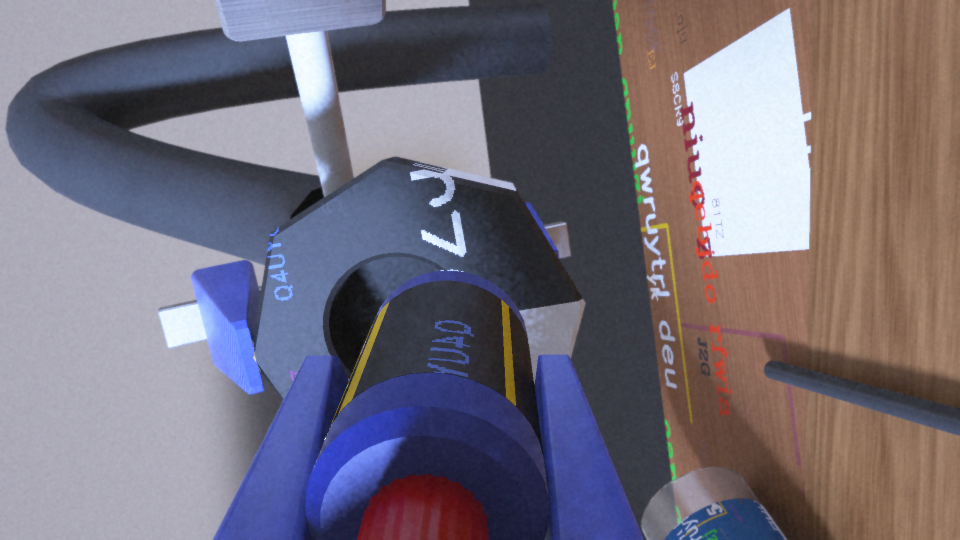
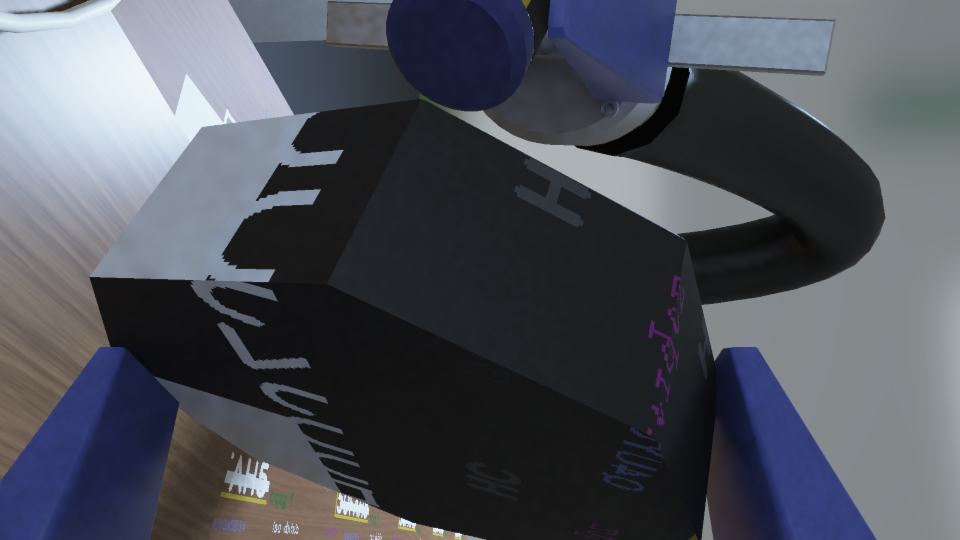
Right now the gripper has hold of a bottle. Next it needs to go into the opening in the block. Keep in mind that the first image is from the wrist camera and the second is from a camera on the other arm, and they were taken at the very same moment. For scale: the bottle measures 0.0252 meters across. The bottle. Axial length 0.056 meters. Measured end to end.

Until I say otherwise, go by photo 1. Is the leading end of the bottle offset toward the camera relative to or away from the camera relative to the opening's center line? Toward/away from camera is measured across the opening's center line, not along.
Toward
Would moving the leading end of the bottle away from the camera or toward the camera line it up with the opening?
Away
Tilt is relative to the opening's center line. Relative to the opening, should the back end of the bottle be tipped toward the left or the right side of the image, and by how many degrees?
Toward the left side, 2.2 degrees
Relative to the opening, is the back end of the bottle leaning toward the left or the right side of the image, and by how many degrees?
Toward the right side, 2.2 degrees
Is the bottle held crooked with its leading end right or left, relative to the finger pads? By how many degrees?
Right, 0.2°
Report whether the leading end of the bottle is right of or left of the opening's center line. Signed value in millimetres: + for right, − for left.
10.0
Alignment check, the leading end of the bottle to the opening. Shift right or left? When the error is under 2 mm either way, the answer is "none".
Left
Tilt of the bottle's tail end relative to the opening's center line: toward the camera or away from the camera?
Away
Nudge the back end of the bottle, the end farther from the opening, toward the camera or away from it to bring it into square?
Toward the camera
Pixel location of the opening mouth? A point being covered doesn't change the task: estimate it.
(398,327)
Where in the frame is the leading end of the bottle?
(450,339)
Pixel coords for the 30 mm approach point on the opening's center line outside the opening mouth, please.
(376,374)
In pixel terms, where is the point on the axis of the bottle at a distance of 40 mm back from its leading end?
(429,497)
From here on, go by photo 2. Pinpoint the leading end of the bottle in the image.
(450,54)
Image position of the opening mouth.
(467,301)
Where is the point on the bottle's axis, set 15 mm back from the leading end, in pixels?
(478,11)
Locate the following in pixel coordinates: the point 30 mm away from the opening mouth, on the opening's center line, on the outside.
(522,151)
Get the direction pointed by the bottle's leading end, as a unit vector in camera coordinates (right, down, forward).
[-0.31, 0.72, -0.62]
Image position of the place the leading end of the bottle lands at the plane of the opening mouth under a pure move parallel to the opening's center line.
(356,242)
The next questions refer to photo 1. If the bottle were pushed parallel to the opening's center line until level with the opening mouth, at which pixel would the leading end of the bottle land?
(460,283)
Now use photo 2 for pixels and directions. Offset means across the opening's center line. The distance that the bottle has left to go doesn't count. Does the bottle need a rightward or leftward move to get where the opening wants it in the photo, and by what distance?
Rightward, 17.2 mm
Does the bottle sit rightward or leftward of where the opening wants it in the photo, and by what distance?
Leftward, 17.2 mm
